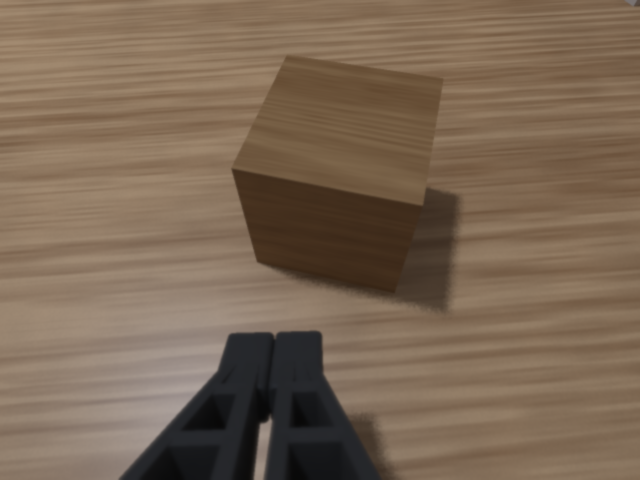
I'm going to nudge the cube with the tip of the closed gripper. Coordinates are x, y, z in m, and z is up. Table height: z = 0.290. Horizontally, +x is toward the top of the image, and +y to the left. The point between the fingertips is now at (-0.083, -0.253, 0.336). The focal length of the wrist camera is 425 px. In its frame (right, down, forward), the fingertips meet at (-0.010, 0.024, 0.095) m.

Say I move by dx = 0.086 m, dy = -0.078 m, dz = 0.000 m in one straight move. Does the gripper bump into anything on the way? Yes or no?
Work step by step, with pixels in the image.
Path of the gripper's tip: (276, 348) to (527, 92)
Height above the table: 0.046 m to 0.046 m
After 0.045 m, a finger hits the cube at (420, 211).
Answer: Yes
